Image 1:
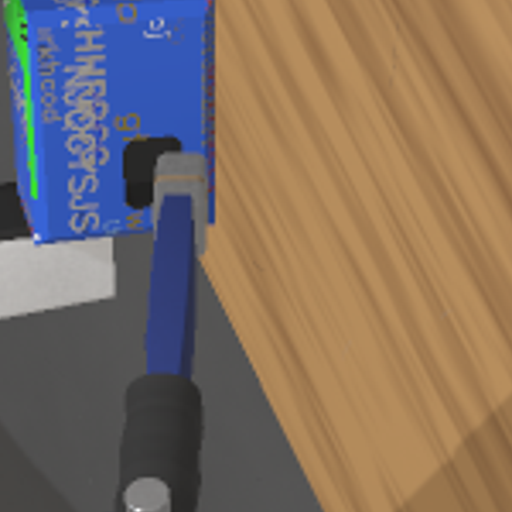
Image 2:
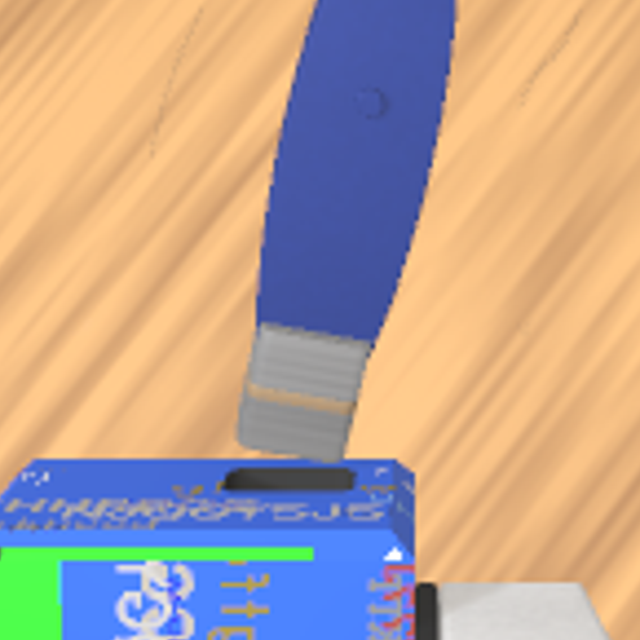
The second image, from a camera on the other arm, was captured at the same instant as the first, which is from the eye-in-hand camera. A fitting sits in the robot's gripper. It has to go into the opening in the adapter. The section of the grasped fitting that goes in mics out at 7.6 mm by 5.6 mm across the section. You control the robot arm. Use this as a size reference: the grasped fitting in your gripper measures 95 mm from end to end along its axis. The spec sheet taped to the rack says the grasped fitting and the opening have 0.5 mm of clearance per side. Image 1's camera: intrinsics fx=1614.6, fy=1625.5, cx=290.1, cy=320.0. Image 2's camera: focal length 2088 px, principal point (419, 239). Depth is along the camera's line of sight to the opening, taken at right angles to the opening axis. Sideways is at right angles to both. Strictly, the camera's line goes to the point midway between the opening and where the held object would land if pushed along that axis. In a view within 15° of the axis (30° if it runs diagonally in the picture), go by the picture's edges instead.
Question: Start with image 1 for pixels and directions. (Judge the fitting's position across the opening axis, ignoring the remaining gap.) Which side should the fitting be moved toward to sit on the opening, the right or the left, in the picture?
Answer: left
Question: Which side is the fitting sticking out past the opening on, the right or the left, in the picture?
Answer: right
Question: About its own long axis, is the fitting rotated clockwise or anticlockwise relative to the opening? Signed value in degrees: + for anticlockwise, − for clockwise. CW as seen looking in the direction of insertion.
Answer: 4
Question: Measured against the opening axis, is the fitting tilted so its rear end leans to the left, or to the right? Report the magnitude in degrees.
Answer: 19 deg left
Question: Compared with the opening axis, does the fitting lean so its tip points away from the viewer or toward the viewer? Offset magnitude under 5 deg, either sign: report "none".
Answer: Toward
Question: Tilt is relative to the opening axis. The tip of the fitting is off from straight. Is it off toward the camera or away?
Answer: toward
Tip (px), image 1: (183, 177)
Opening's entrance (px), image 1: (153, 173)
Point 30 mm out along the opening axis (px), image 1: (215, 306)
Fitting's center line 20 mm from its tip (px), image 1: (173, 300)
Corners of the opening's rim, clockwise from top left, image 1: (123, 141), (181, 135), (182, 203), (125, 209)
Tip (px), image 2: (290, 437)
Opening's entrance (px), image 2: (289, 479)
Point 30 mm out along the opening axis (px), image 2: (286, 38)
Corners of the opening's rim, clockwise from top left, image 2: (230, 467), (355, 467), (352, 492), (221, 492)
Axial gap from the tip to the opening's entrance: 2.3 mm
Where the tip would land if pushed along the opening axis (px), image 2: (290, 469)
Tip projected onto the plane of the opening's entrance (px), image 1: (178, 169)
